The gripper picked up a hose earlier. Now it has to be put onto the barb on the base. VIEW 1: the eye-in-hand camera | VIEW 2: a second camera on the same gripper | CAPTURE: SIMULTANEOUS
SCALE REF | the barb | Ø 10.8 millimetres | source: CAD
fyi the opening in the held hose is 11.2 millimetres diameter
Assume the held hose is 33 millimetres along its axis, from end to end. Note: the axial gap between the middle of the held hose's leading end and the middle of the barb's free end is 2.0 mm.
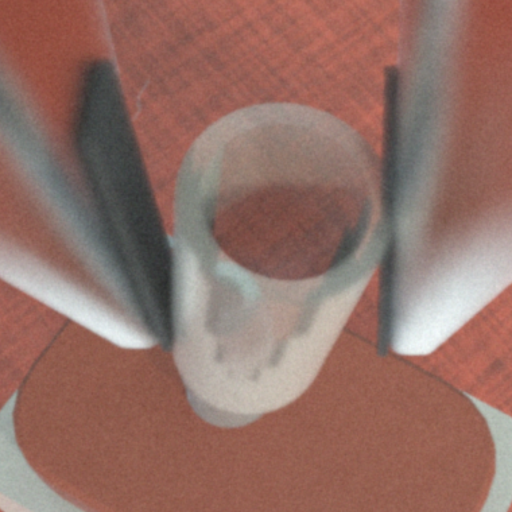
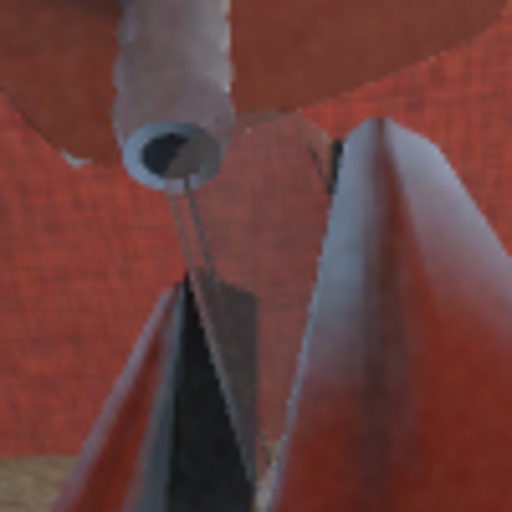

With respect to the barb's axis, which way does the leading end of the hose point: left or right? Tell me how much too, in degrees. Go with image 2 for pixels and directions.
Left, 10.5°
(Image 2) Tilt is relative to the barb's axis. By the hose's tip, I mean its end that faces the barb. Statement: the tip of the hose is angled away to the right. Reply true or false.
false
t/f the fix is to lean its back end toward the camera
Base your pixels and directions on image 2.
false
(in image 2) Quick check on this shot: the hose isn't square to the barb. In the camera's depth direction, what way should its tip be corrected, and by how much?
Toward the camera, 2.0°
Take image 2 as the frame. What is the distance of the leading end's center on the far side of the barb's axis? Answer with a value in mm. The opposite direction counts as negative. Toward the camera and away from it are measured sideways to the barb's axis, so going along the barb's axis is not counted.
0
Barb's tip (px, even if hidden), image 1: (216, 298)
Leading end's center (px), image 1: (248, 340)
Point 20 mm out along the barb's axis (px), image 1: (197, 189)
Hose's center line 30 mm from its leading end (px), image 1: (283, 215)
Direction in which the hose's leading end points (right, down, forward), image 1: [-0.20, 0.33, 0.92]
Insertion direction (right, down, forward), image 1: [-0.07, 0.46, 0.89]
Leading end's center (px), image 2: (250, 173)
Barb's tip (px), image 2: (172, 157)
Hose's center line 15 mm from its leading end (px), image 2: (296, 299)
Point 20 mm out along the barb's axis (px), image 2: (172, 337)
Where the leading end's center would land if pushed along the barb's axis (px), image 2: (249, 157)
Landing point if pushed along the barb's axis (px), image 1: (249, 348)
